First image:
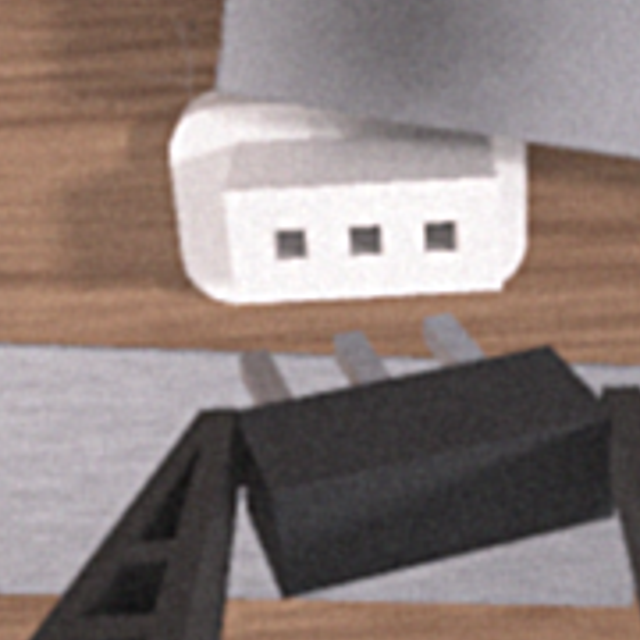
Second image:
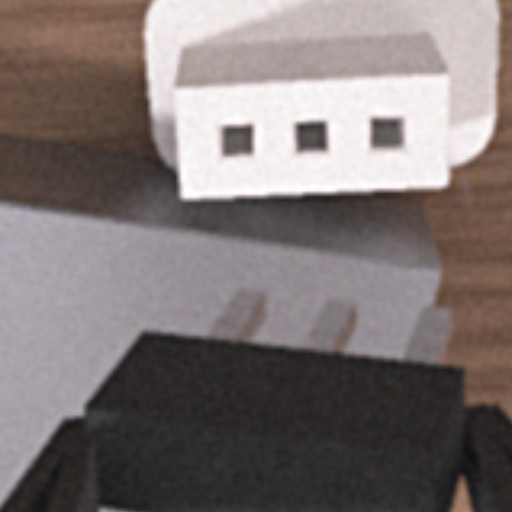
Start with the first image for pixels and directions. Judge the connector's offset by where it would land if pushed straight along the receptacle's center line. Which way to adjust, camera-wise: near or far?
Far.
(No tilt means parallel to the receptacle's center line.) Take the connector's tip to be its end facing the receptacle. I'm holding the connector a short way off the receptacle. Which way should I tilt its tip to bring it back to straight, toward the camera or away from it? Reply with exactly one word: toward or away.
toward
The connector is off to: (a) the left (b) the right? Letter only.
a
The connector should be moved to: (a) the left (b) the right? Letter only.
b
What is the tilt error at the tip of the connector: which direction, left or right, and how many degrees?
Left, 17°
